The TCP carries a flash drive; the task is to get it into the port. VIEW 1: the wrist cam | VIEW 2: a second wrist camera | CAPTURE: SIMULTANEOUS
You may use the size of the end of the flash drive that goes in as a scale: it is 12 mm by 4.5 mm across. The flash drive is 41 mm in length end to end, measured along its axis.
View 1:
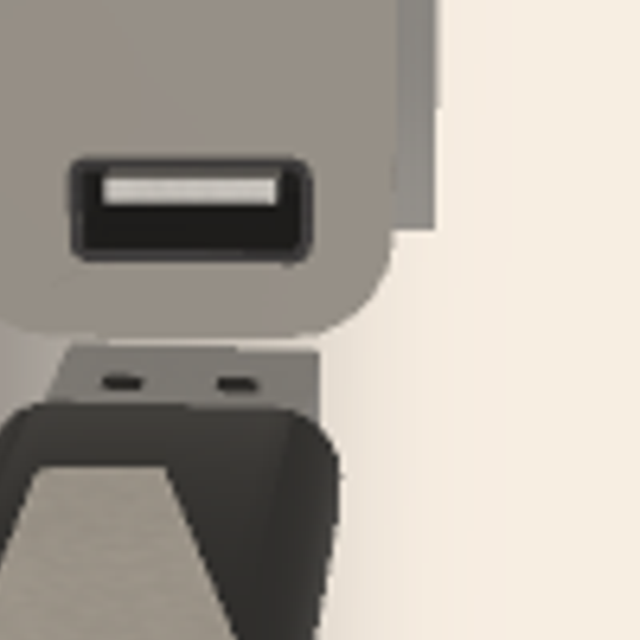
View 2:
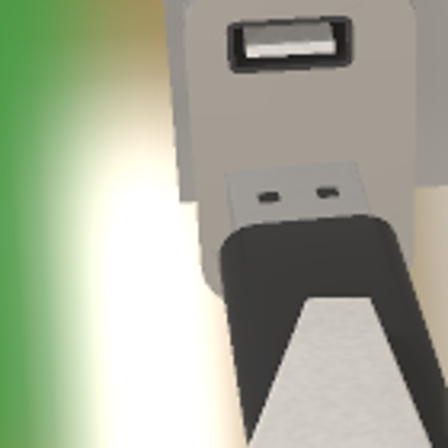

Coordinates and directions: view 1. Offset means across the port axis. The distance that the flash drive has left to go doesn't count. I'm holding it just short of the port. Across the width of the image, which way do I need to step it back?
To the left.

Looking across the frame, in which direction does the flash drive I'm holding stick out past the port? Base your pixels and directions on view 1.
To the right.
